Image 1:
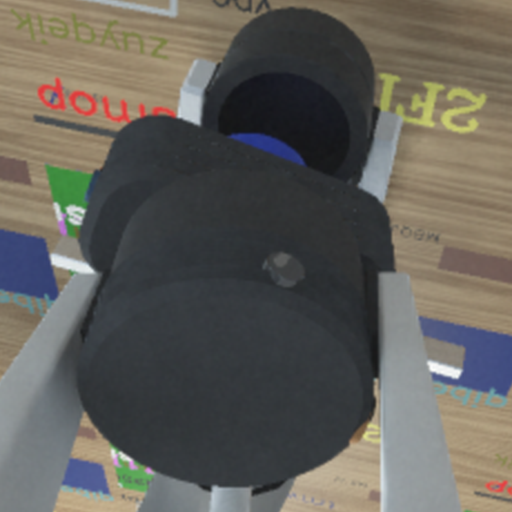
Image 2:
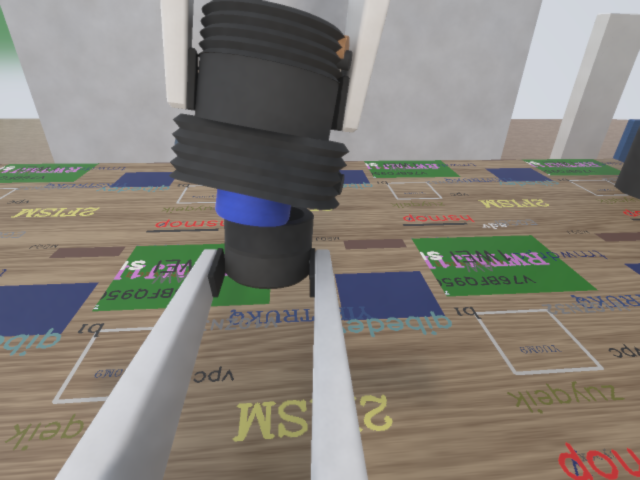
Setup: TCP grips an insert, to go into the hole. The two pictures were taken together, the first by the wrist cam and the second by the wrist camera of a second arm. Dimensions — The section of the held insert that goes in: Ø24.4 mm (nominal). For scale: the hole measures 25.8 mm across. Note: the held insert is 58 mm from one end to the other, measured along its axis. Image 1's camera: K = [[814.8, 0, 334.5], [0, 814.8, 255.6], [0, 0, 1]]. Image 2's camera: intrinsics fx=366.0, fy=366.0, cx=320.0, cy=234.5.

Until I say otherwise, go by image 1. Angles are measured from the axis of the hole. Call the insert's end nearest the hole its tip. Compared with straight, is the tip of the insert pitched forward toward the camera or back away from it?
The tip is pitched back away from the camera.

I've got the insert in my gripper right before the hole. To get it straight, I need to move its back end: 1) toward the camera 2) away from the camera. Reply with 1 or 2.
2

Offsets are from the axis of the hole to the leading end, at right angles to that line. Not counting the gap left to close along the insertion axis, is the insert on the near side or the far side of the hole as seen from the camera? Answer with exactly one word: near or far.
far

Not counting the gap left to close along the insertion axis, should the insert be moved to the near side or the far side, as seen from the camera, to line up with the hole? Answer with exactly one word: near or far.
near

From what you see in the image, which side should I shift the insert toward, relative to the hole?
The right

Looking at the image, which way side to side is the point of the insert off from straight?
Left

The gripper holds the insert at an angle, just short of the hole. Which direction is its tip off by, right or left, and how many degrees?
Left, 6 degrees

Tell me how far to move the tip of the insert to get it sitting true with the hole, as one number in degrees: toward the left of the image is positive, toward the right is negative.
-6°
